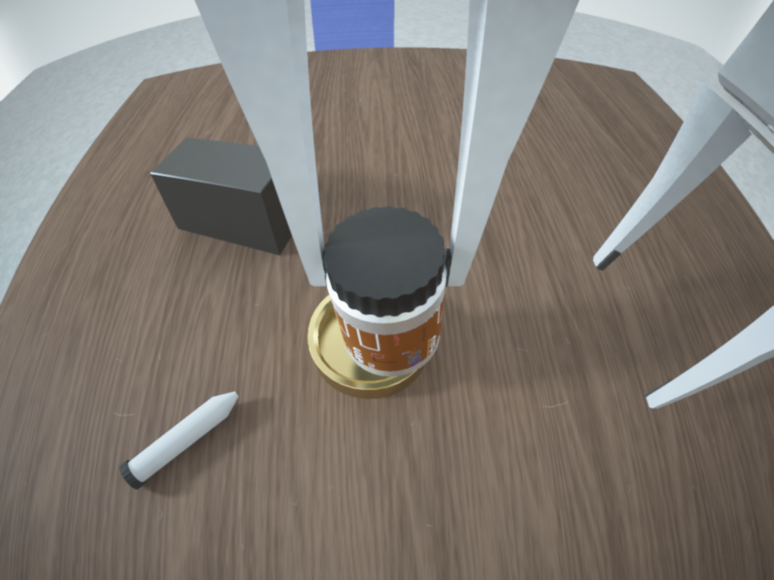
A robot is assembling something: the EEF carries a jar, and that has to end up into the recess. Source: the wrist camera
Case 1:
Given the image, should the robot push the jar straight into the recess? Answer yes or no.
No. Swing the jar's rear end 3 degrees right, pivoting on its bottom. Shift the jar 11.8 mm left and 9.4 mm to the far side. Then push it straight in.
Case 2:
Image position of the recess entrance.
x=369, y=331
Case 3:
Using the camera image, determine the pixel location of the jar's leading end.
x=391, y=334
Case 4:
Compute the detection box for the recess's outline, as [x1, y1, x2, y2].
[317, 288, 421, 379]
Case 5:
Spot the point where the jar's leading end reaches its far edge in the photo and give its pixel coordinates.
x=390, y=298
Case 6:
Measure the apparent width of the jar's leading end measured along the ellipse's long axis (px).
87
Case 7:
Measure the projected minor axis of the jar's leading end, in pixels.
76
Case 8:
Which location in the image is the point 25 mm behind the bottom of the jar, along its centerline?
x=389, y=307
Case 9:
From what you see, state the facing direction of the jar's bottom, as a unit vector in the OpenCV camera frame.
[0.05, 0.57, 0.82]
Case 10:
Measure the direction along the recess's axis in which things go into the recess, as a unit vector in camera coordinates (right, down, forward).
[0.00, 0.57, 0.82]
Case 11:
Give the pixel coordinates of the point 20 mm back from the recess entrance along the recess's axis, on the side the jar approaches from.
x=367, y=311
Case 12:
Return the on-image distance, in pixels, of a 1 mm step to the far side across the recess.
1.6
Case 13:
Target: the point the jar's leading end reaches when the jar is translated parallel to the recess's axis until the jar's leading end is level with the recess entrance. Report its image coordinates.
x=391, y=345
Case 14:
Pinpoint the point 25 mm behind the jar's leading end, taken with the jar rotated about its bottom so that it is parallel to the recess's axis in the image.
x=392, y=307
